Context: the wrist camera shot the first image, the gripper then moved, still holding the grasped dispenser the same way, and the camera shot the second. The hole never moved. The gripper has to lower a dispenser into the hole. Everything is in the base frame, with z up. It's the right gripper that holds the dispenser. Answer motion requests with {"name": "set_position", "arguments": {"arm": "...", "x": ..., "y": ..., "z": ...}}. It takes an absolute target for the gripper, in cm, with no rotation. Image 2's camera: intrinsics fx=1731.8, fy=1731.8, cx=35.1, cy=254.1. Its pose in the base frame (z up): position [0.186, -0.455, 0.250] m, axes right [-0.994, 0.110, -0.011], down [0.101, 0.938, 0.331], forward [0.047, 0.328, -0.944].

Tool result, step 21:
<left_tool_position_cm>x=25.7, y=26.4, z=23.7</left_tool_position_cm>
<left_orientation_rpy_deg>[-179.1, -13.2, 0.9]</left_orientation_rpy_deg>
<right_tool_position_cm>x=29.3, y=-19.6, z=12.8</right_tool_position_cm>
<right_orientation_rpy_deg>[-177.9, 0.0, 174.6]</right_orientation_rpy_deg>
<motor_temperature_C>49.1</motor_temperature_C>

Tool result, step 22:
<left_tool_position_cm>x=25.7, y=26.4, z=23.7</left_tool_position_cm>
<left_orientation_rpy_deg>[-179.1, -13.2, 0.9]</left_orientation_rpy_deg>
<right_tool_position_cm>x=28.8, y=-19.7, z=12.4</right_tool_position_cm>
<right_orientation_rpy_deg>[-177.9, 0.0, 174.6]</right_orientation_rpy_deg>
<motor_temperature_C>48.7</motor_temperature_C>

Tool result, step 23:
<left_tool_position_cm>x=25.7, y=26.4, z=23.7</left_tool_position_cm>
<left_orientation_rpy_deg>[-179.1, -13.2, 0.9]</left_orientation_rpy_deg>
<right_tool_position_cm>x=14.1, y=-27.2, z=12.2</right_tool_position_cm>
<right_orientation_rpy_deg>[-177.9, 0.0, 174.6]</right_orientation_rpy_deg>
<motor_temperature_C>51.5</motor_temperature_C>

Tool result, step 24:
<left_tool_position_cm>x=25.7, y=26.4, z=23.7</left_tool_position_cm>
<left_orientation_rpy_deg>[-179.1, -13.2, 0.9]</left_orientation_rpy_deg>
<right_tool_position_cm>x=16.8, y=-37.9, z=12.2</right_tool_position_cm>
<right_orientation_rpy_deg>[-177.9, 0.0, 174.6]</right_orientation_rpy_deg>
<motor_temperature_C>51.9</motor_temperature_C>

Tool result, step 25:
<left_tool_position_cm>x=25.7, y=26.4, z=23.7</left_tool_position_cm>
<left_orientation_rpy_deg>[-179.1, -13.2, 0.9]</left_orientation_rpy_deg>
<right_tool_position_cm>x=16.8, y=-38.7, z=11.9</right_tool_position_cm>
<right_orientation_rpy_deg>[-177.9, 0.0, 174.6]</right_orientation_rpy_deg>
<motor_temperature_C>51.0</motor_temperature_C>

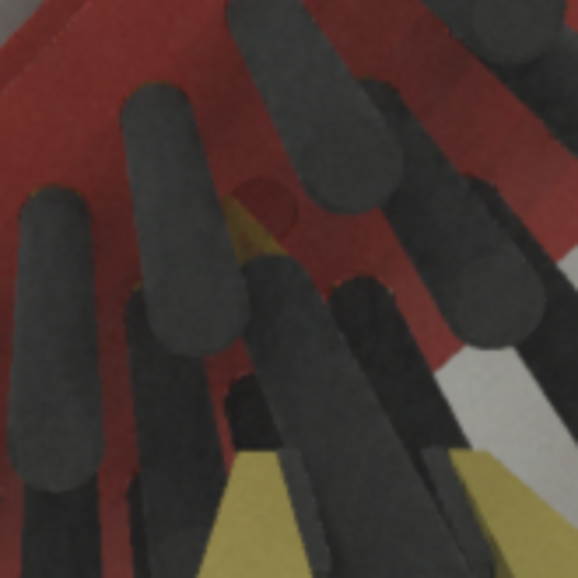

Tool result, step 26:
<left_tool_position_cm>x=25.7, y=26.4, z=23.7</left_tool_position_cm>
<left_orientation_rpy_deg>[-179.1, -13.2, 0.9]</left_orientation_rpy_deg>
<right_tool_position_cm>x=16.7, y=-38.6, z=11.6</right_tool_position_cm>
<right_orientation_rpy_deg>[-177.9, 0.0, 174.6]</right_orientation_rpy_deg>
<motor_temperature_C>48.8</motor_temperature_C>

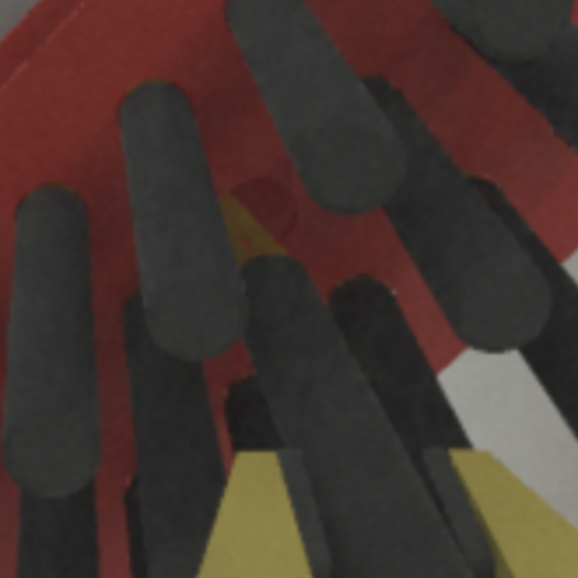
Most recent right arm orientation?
[-177.9, 0.0, 174.6]
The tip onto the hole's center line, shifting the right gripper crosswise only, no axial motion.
{"name": "set_position", "arguments": {"arm": "right", "x": 16.3, "y": -38.2, "z": 11.6}}
